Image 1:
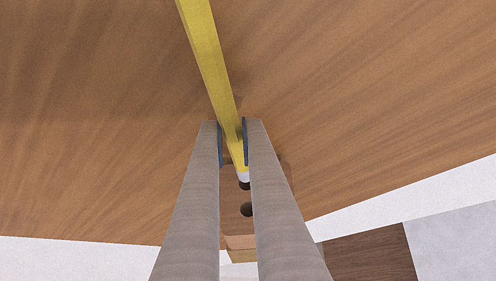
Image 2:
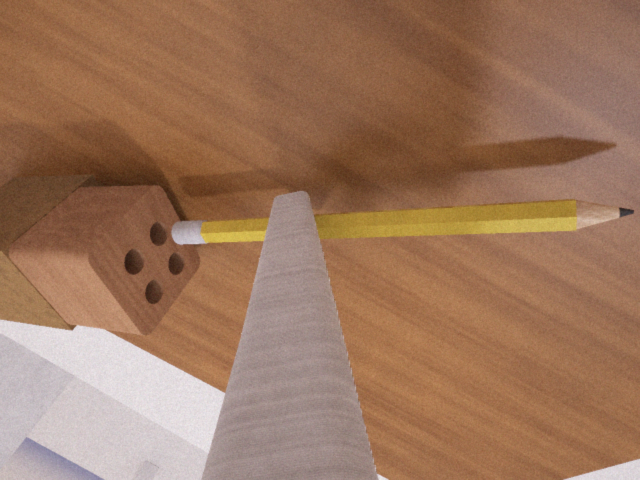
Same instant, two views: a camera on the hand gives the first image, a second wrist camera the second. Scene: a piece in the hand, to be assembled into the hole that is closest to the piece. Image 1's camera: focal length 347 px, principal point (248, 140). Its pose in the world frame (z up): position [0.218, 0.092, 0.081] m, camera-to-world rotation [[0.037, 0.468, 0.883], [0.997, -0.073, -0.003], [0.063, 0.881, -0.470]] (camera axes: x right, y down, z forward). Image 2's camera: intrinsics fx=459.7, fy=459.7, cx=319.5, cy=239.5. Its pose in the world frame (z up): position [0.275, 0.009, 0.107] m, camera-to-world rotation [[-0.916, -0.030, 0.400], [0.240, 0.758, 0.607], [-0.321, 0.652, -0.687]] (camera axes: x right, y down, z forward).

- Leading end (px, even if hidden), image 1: (245, 176)
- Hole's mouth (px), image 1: (246, 182)
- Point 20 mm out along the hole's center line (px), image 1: (244, 167)
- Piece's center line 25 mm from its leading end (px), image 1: (239, 154)
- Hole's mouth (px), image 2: (158, 233)
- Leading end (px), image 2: (177, 232)
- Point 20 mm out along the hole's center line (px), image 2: (206, 235)
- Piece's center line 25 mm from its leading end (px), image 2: (238, 230)
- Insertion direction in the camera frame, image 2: [-0.92, -0.03, 0.40]
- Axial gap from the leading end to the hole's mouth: 7.6 mm
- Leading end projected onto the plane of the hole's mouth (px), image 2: (160, 232)
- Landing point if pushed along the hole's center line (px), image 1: (246, 181)
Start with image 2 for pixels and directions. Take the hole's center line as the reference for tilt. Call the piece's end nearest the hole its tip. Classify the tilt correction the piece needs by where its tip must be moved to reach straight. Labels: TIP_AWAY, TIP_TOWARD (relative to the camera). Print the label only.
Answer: TIP_TOWARD
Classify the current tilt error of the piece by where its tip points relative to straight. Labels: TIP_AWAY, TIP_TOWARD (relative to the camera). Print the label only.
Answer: TIP_AWAY
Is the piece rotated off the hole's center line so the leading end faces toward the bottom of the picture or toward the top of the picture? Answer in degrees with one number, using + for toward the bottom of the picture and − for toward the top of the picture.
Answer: 3.3
